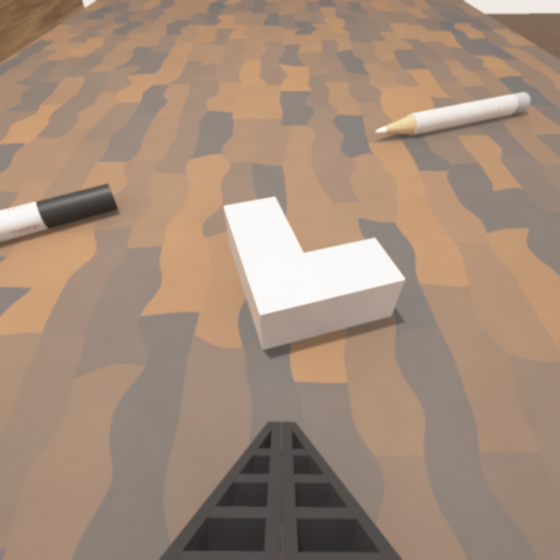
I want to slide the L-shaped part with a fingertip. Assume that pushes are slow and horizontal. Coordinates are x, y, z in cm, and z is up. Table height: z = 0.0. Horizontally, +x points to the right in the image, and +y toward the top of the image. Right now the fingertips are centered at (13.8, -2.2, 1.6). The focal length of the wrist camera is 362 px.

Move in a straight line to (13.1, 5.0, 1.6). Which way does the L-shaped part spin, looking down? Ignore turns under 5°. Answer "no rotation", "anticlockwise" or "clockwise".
clockwise

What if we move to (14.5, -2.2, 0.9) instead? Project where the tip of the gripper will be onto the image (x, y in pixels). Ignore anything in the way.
(300, 436)
